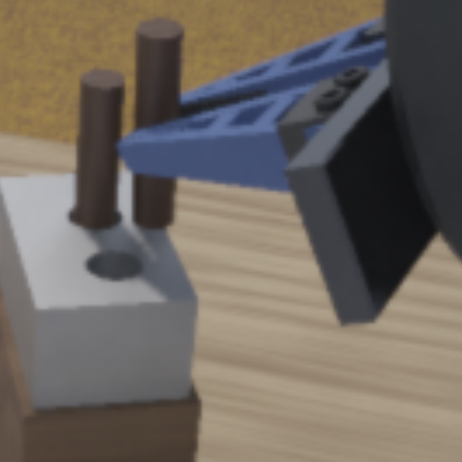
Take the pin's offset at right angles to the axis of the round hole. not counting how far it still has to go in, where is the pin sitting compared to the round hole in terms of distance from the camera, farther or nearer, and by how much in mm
farther, 16.7 mm
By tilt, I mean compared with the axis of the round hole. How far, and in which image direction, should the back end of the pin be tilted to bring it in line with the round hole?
2° to the right
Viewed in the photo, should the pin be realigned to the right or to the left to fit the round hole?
Left
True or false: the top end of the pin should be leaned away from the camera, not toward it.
True
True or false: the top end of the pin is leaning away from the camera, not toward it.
False
